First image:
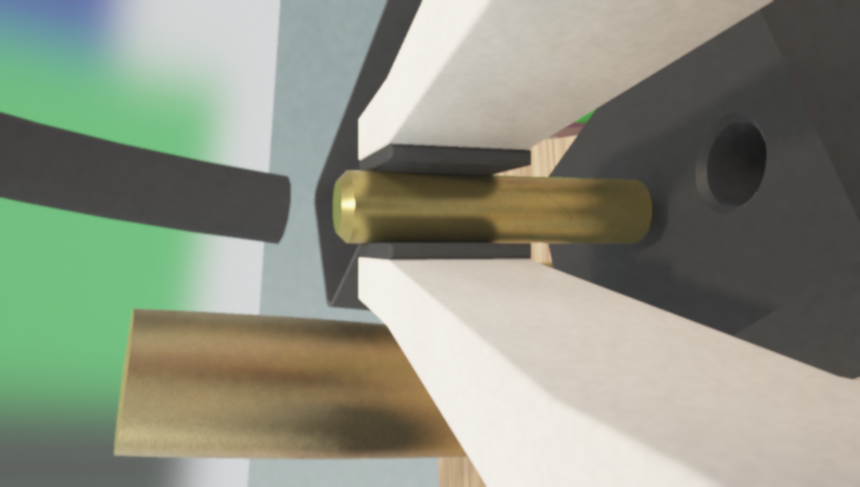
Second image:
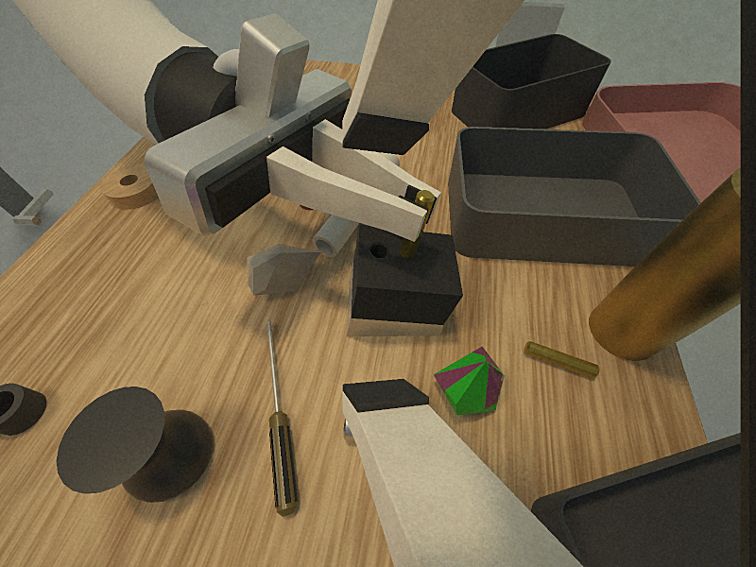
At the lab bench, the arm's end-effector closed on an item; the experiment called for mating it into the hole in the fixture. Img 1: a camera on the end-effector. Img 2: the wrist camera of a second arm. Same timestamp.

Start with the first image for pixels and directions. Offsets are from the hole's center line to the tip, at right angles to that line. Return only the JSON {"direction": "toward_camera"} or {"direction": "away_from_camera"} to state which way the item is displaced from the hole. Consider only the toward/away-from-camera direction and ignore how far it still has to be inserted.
{"direction": "away_from_camera"}
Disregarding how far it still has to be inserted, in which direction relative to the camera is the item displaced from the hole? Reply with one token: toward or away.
away
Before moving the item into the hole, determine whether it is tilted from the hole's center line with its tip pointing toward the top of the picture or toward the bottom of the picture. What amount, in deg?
2 deg up
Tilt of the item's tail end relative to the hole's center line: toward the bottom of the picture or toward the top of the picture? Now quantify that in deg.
2 deg down
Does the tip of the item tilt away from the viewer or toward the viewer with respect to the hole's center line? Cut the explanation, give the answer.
away
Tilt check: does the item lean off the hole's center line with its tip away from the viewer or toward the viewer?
away
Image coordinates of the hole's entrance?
(728, 163)
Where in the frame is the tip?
(640, 211)
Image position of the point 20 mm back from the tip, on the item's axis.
(523, 209)
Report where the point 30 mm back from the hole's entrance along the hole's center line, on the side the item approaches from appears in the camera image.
(520, 145)
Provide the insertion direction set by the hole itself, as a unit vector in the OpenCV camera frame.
[0.96, 0.04, 0.27]
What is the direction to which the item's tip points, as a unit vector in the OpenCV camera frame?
[0.95, 0.00, 0.30]
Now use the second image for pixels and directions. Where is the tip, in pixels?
(406, 254)
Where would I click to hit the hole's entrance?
(379, 250)
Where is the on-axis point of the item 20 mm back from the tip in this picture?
(414, 231)
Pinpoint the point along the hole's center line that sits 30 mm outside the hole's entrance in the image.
(388, 216)
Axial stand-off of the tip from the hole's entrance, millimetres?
2 mm
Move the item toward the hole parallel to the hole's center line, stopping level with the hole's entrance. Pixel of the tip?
(405, 256)
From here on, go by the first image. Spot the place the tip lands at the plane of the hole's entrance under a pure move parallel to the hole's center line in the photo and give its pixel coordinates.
(653, 212)
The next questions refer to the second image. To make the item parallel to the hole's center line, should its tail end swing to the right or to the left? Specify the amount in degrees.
1 deg right
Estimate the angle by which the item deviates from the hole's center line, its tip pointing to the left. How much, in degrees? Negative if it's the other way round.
-1
